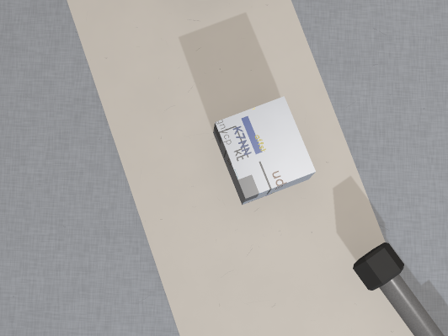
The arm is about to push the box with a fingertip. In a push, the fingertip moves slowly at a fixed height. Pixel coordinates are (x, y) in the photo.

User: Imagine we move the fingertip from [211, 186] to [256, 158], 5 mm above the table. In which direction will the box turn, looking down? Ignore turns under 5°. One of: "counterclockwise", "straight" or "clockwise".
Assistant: straight
